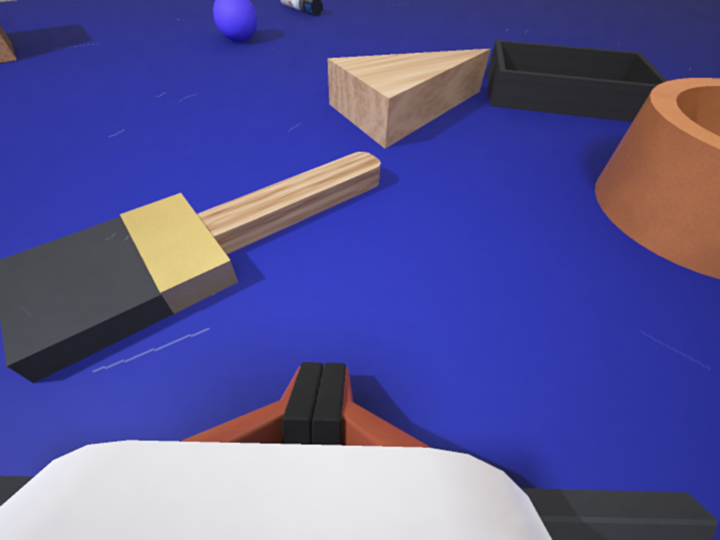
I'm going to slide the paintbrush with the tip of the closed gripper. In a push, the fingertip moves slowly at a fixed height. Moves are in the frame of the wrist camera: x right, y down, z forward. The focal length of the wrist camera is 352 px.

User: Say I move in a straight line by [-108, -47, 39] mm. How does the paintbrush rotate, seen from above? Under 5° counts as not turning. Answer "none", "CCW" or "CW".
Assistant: CW
